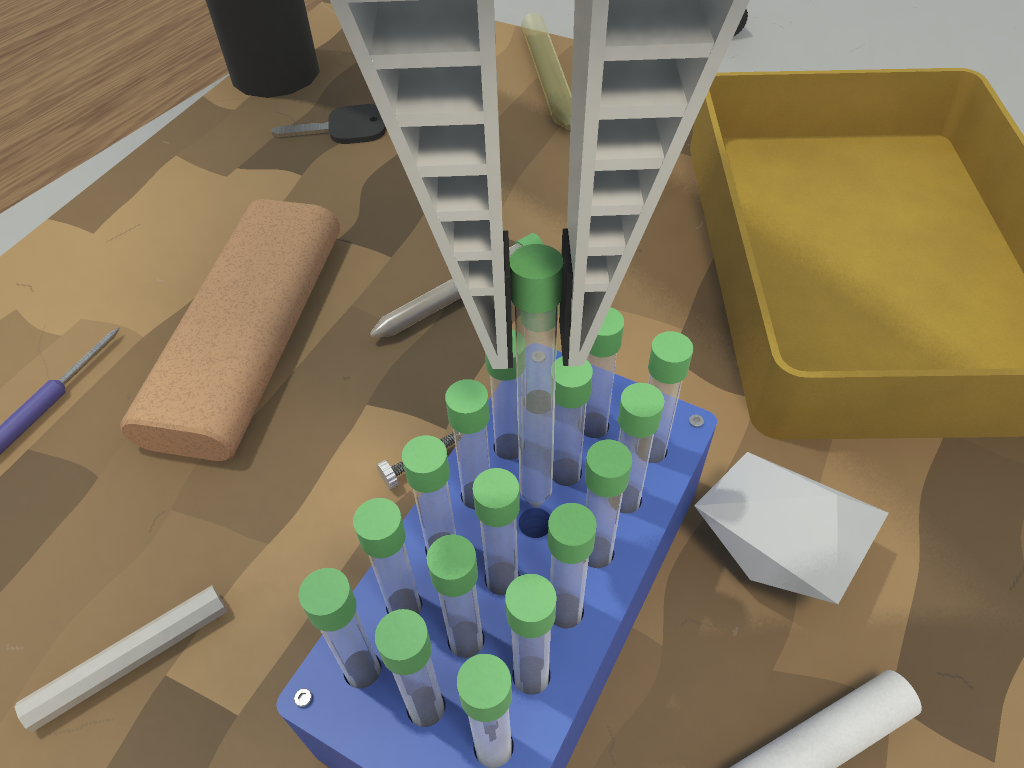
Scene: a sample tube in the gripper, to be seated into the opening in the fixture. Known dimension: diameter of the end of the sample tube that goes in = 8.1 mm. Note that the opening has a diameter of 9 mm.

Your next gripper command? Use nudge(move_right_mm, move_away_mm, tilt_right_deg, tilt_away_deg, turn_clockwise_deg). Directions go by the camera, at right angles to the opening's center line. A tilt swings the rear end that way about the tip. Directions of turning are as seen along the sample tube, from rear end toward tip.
nudge(-0.1, 0.8, 0, -3, 0)
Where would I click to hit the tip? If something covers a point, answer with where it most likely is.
[535, 504]
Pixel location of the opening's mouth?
[535, 522]
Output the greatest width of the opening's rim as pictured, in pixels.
34
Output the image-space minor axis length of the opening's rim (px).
30
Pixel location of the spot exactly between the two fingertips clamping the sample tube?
[536, 344]
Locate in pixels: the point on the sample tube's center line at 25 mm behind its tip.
[536, 445]
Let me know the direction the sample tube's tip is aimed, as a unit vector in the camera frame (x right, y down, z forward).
[0.02, 0.66, 0.75]
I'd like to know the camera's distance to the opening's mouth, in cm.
21.8 cm
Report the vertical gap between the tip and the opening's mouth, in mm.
10.9
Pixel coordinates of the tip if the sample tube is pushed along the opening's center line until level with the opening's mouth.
[535, 525]
